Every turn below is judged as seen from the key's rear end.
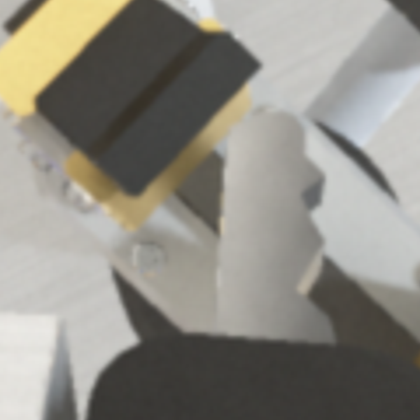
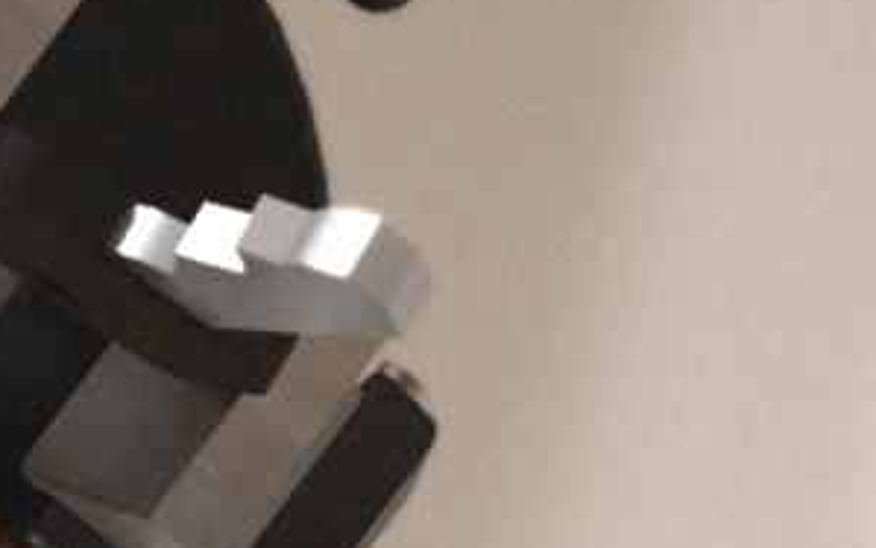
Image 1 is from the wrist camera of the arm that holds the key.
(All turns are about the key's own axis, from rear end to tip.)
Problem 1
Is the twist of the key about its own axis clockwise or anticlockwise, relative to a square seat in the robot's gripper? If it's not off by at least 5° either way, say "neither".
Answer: clockwise
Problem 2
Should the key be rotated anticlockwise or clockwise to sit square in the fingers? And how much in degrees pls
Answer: 6° anticlockwise
